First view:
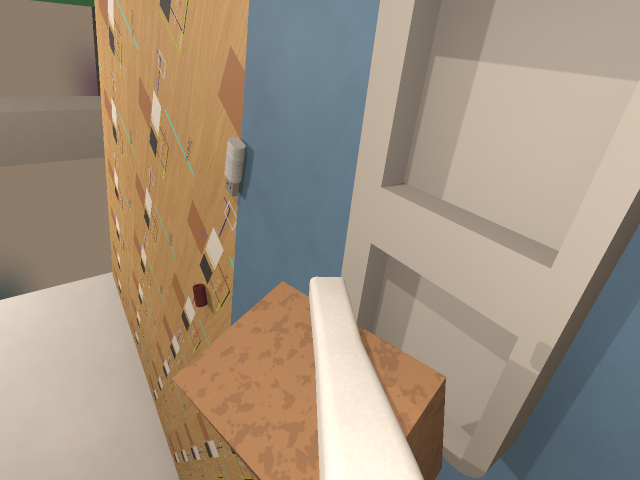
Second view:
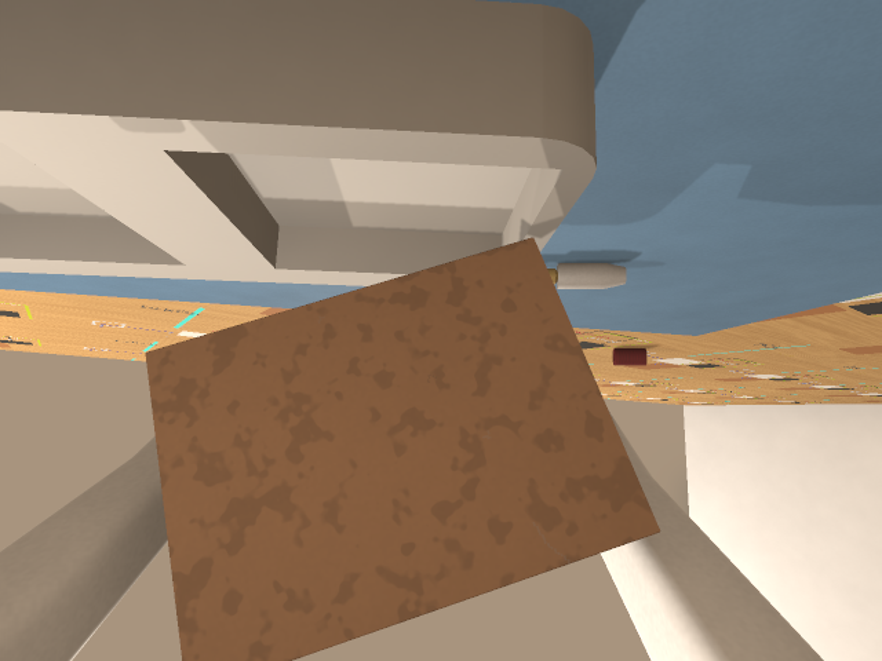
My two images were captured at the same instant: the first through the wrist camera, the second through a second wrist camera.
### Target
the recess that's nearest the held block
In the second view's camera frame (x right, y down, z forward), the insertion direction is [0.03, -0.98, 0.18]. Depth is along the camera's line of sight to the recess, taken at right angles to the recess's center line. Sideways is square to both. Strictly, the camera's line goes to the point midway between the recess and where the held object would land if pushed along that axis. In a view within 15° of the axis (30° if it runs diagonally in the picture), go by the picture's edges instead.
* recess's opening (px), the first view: (413, 347)
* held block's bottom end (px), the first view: (362, 374)
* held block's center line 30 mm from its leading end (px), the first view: (298, 453)
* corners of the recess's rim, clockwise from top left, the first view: (370, 243), (518, 337), (460, 461), (350, 354)
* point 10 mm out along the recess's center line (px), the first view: (394, 359)
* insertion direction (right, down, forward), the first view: [0.80, -0.23, 0.56]
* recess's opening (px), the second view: (381, 232)
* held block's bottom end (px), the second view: (375, 352)
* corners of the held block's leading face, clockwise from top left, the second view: (145, 352), (533, 236), (502, 352), (280, 421)
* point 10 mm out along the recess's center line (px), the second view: (378, 281)
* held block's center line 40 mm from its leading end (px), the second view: (437, 570)
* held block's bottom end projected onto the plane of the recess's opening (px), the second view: (381, 234)
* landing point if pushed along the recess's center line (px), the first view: (411, 345)

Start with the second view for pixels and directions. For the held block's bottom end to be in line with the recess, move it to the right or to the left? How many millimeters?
left, 0.1 mm

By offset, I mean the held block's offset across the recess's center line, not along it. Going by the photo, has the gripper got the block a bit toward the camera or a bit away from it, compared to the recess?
A bit away from the camera, 1.2 mm.

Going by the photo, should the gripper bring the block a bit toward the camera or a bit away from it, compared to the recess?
A bit toward the camera, 1.2 mm.

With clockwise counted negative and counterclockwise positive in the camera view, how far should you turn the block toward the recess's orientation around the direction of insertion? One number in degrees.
-3°

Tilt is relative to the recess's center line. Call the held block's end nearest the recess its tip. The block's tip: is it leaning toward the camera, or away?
away

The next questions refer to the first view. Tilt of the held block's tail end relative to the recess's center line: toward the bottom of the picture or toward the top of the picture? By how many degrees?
down, 18 degrees

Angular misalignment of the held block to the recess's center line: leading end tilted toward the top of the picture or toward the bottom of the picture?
up
